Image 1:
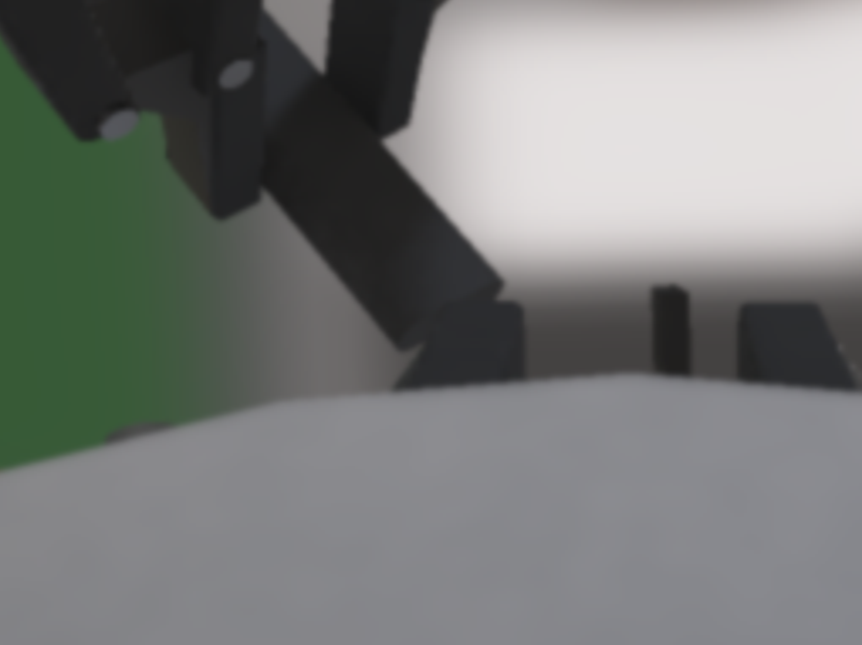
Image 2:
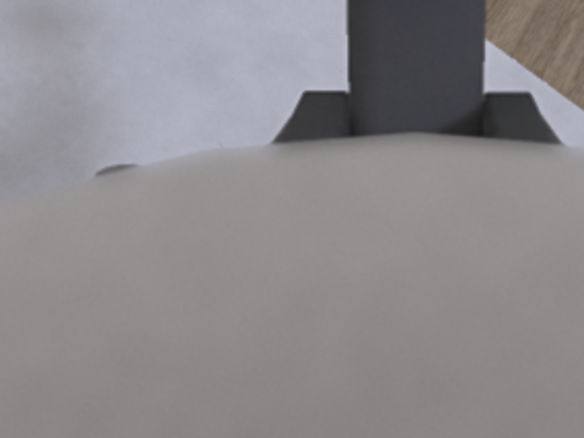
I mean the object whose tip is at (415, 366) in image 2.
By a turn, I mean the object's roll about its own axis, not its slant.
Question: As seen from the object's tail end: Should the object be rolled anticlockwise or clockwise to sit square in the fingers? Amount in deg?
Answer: clockwise, 11°
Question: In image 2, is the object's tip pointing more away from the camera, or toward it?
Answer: away
